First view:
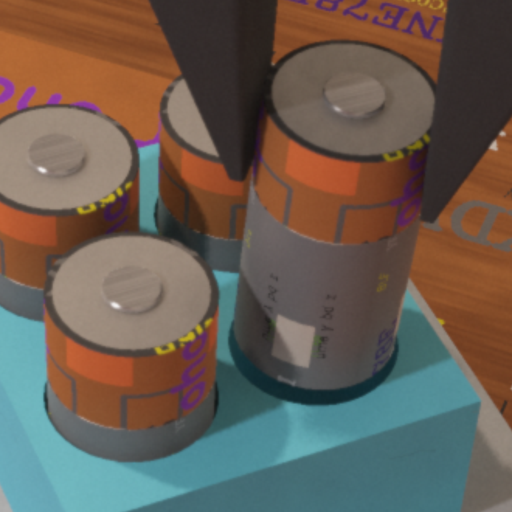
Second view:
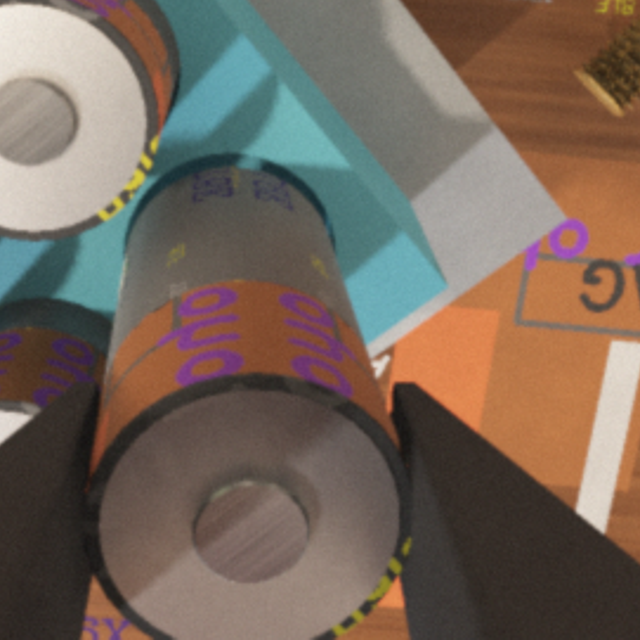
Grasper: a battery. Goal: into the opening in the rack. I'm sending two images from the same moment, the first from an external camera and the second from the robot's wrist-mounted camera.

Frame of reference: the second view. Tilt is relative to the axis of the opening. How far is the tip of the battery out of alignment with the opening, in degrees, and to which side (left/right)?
2.9 degrees, left
